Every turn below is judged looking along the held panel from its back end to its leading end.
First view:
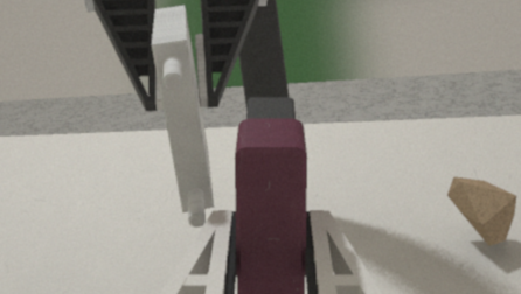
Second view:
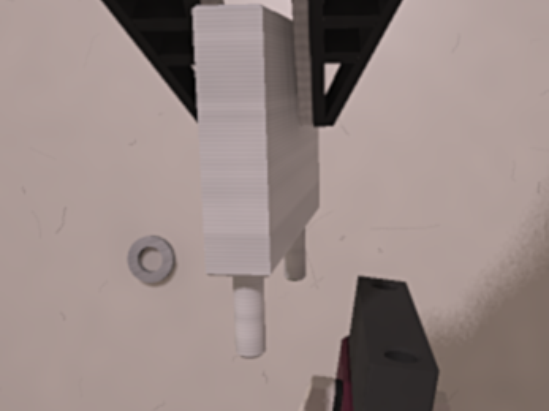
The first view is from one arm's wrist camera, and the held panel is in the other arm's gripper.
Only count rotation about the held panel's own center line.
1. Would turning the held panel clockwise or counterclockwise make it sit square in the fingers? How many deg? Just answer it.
6 degrees counterclockwise
